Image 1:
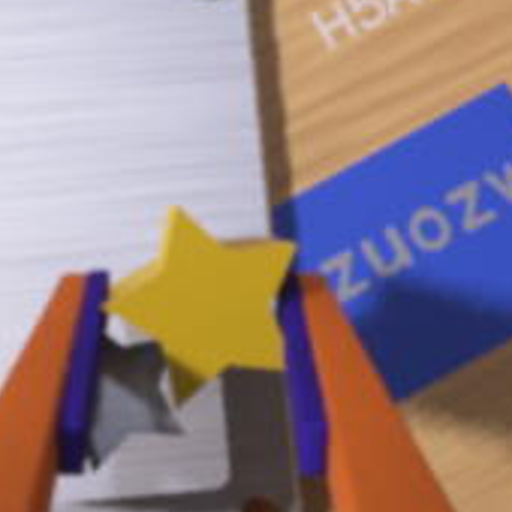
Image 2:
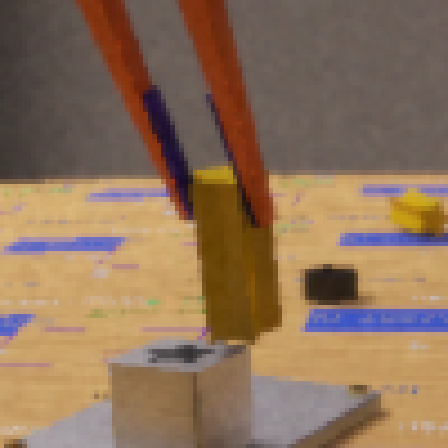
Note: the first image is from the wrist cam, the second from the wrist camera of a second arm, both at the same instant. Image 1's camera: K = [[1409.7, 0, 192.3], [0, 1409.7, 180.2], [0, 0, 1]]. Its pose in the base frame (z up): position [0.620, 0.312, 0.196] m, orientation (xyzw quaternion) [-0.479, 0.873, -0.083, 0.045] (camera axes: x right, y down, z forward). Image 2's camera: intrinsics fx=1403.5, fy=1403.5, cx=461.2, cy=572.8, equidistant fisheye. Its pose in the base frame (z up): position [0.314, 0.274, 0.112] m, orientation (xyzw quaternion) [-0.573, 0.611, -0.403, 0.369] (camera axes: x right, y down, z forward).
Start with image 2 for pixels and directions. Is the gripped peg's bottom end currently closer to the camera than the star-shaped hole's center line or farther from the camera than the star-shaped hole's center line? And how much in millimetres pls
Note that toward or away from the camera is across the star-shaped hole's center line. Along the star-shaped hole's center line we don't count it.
3.5 mm farther

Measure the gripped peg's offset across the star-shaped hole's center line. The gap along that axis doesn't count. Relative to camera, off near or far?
Far

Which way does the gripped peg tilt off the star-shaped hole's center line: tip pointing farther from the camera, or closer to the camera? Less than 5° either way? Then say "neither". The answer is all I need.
farther

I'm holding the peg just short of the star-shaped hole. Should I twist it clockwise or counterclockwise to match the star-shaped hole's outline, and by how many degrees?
Counterclockwise, 5.1 degrees.

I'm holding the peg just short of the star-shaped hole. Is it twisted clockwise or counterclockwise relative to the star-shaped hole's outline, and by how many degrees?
Clockwise, 5.1 degrees.

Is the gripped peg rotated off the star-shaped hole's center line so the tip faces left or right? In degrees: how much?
4.4° right

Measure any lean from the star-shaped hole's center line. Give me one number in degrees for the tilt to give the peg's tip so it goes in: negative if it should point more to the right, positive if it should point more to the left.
+4.4°
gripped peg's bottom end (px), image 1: (193, 284)
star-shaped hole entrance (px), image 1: (112, 390)
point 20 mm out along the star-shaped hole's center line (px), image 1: (101, 382)
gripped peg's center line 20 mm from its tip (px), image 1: (200, 294)
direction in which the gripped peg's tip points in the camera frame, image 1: [-0.04, 0.02, 1.00]
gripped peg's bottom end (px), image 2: (242, 331)
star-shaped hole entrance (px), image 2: (179, 354)
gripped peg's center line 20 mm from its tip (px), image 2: (233, 252)
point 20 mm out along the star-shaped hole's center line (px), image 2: (175, 270)
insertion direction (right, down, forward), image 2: [-0.01, 0.91, 0.40]
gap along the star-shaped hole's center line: 3.8 mm
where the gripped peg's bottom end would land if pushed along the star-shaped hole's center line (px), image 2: (243, 346)
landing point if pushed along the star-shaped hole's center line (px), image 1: (193, 288)
